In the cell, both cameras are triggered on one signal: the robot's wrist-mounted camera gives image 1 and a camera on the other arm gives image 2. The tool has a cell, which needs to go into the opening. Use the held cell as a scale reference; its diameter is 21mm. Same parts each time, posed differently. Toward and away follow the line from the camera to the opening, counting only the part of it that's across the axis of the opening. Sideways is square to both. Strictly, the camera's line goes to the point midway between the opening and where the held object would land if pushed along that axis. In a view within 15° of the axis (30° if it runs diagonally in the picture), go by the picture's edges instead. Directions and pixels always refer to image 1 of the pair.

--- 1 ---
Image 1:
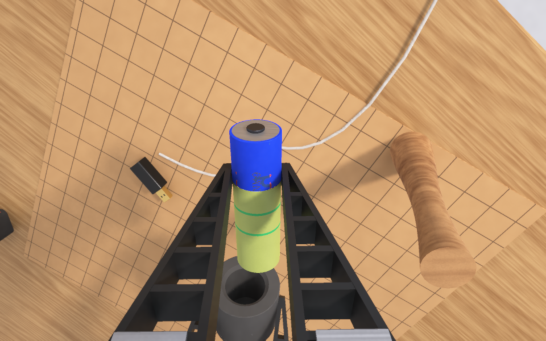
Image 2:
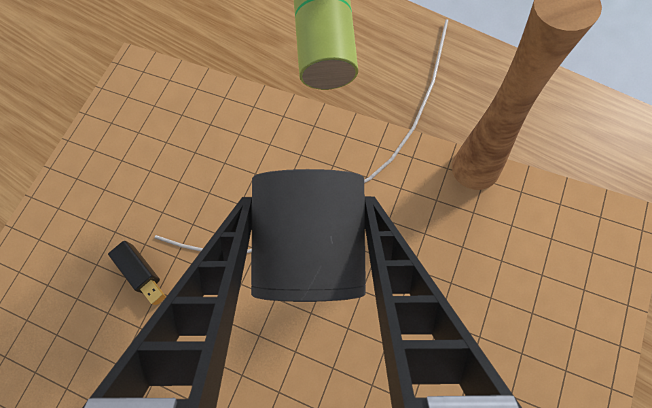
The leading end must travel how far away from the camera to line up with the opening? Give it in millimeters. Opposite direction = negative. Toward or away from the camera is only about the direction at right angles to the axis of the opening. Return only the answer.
6.2
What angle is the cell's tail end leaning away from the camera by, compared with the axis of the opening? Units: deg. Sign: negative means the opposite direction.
10
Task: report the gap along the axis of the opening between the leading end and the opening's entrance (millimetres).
36.0 mm

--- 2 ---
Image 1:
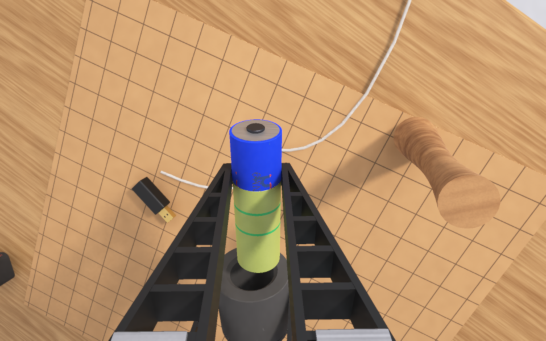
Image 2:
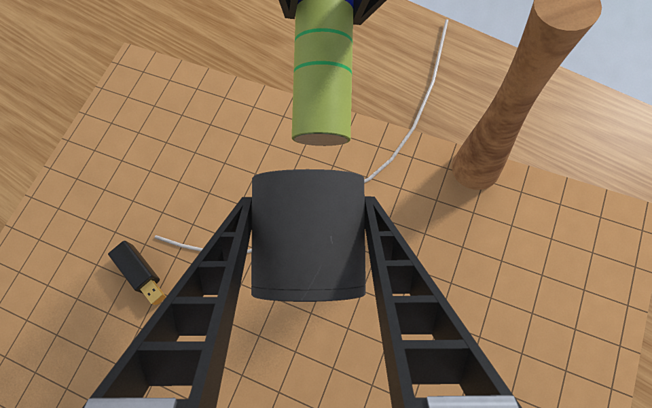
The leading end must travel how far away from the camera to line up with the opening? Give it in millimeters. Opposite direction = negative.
3.9
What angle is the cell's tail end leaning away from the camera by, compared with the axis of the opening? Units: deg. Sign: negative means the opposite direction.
-1
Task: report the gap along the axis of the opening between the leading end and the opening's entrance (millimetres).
13.1 mm

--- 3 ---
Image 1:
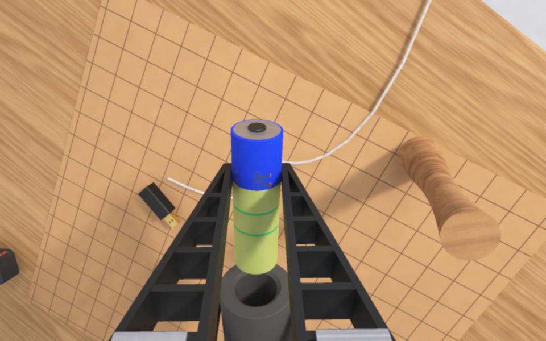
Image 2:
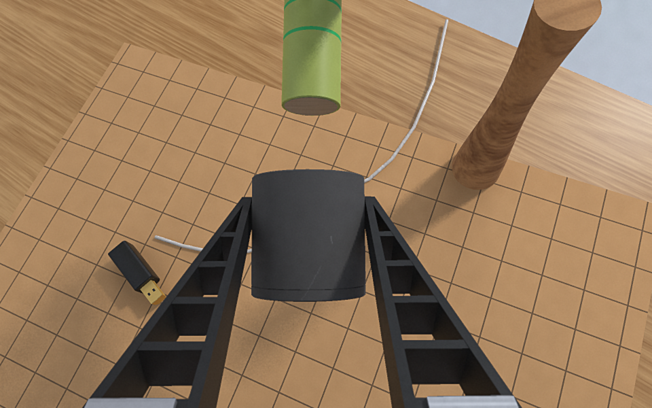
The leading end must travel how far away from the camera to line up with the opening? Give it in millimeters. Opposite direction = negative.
4.1
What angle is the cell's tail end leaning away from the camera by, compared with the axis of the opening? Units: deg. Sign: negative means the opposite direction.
2
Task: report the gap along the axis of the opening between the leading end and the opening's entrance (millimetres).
24.9 mm

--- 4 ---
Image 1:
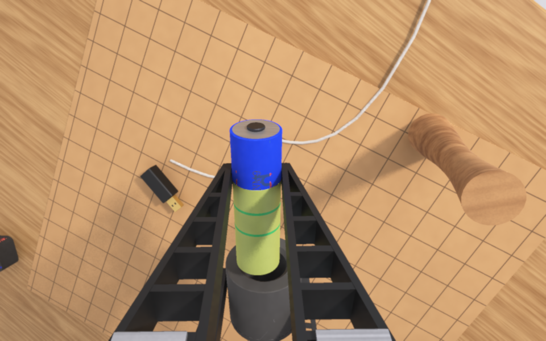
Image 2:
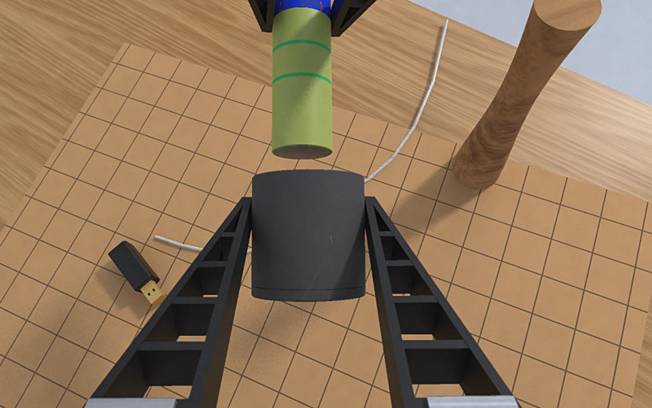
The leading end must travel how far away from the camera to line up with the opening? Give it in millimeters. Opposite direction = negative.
6.4
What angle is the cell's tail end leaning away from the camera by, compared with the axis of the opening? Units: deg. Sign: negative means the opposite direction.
2
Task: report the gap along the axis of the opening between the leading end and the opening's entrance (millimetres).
7.7 mm

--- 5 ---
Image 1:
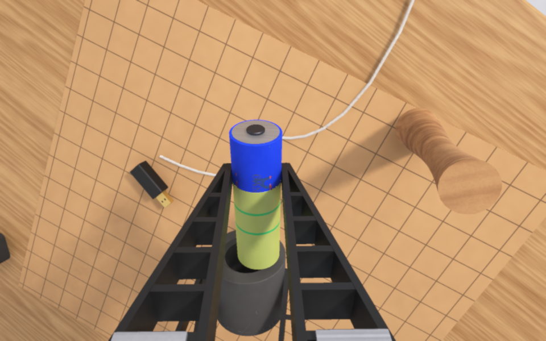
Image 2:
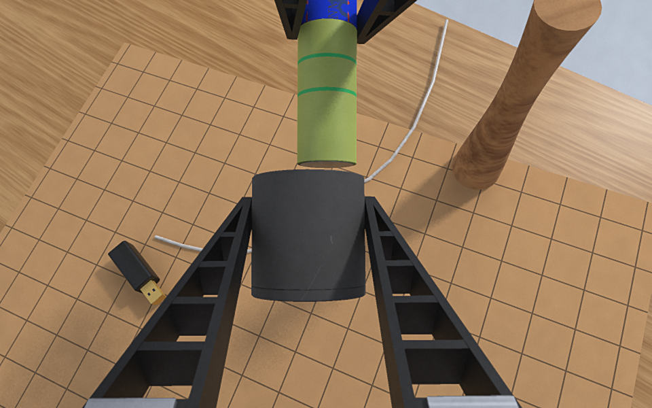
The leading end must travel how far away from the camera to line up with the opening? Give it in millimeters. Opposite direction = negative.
4.7
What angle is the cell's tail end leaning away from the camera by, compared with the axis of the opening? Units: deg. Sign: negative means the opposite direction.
-3
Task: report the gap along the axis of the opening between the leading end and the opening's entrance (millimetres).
4.1 mm

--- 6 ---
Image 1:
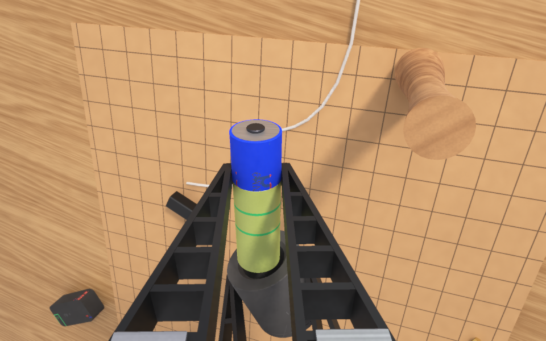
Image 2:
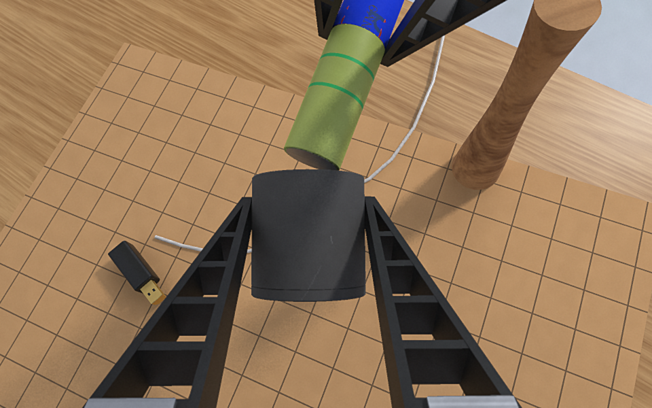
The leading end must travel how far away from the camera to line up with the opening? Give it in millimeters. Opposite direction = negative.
4.5
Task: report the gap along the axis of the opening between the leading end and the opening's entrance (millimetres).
5.6 mm
